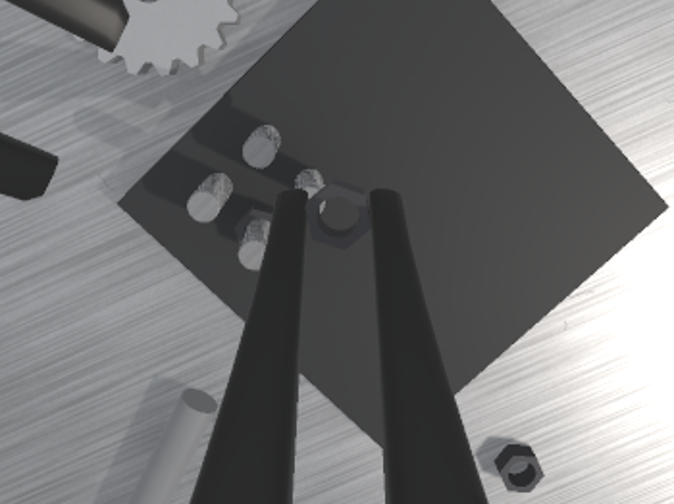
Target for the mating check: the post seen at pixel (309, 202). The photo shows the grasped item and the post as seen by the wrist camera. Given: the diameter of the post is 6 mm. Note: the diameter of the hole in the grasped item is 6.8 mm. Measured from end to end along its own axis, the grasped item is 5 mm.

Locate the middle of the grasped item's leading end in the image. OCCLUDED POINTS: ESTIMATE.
x=340, y=210
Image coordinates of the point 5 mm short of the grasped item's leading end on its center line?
x=337, y=217
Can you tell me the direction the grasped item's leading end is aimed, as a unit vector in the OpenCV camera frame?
[0.07, -0.21, 0.98]
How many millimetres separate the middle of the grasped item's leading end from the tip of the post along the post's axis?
Hard to tell when looking along the axis: about 5 to 18 mm. A side view would settle it.
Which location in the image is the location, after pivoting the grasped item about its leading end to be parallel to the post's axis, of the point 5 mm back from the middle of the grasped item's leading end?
x=341, y=217
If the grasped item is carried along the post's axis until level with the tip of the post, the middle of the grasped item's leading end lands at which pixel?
x=337, y=197
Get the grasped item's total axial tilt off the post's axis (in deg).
6°
